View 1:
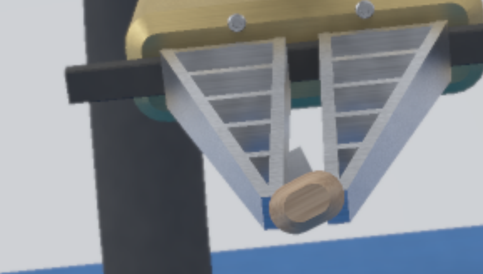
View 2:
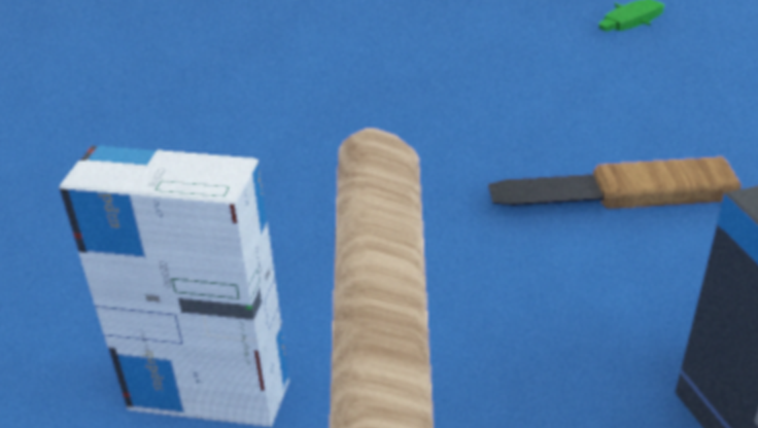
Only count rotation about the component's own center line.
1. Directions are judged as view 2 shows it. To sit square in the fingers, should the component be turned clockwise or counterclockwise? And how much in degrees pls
counterclockwise, 22 degrees
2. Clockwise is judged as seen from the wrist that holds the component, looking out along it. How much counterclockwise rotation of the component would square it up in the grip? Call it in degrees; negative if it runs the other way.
22
